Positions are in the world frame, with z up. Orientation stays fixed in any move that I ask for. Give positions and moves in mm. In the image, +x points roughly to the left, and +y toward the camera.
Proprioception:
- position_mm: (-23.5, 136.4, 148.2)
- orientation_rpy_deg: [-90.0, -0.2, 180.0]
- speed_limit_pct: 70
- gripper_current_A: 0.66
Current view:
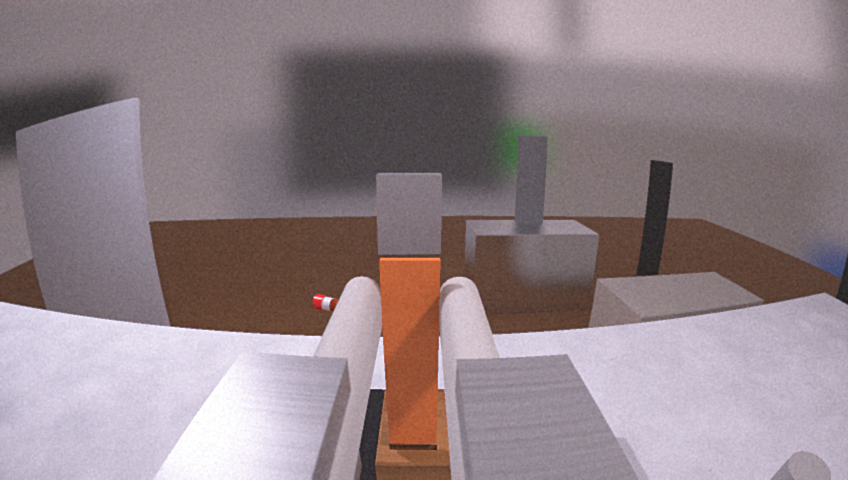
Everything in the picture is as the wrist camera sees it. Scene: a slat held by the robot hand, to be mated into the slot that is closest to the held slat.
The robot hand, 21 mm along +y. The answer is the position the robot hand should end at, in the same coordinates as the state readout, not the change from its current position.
(-23.5, 157.4, 148.2)
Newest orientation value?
[-90.0, -0.2, 180.0]
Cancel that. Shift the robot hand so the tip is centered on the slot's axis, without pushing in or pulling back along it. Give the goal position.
(-23.5, 136.4, 148.2)
